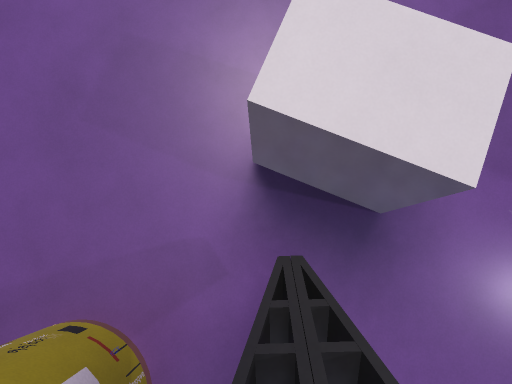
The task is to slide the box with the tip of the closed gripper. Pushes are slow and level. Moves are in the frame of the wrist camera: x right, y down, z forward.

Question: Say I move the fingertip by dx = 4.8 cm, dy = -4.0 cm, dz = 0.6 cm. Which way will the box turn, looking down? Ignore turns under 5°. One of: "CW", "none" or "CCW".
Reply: CCW
